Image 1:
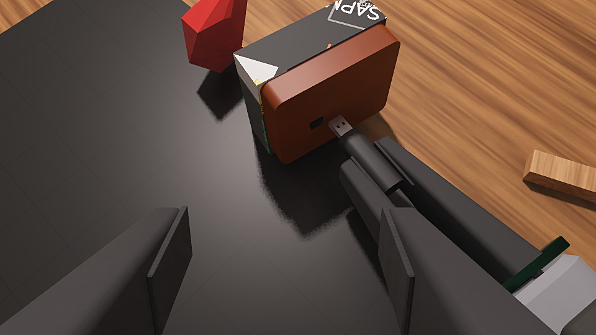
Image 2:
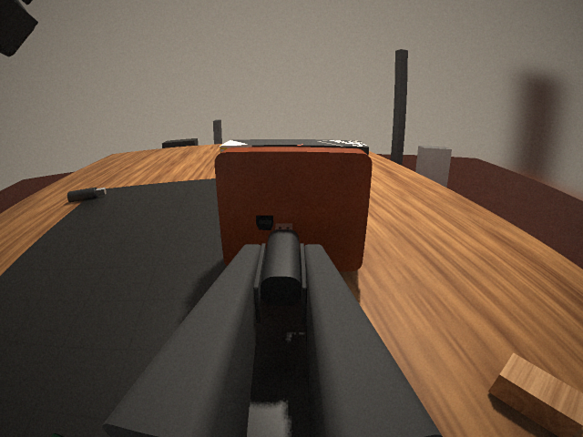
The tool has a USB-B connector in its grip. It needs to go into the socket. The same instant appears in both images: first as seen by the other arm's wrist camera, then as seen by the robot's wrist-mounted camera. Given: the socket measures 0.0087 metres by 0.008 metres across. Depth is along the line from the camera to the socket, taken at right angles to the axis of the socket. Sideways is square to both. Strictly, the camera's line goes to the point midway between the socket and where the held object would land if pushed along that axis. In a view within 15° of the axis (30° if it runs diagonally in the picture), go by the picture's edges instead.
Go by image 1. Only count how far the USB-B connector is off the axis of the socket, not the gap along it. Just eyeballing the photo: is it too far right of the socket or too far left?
It's too far right.

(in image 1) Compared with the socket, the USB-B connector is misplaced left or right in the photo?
Right

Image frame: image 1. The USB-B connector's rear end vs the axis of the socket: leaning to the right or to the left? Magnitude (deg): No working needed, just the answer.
2° right

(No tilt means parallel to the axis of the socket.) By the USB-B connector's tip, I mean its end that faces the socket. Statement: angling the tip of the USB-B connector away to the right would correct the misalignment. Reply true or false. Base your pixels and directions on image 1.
true

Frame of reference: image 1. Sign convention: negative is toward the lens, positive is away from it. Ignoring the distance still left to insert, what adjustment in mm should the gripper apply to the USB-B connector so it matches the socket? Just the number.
-5.6

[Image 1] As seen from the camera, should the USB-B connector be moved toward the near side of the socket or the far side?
near

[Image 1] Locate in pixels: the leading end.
(334, 121)

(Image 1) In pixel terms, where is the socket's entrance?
(316, 123)

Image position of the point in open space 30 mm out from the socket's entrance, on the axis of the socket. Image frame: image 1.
(347, 165)

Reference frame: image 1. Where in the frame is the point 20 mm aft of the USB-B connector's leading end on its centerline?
(356, 147)

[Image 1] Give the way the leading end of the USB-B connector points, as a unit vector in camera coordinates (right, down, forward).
[-0.57, -0.73, 0.38]

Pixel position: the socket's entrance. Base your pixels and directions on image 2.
(264, 222)

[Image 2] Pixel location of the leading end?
(284, 230)

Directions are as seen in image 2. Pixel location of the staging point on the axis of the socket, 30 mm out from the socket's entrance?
(255, 252)

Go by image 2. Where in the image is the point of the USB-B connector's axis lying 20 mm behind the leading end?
(283, 249)

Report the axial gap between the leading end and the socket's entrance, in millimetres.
3.0

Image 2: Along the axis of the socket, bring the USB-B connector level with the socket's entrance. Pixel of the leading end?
(284, 227)

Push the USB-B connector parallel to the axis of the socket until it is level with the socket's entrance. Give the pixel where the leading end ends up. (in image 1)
(331, 117)
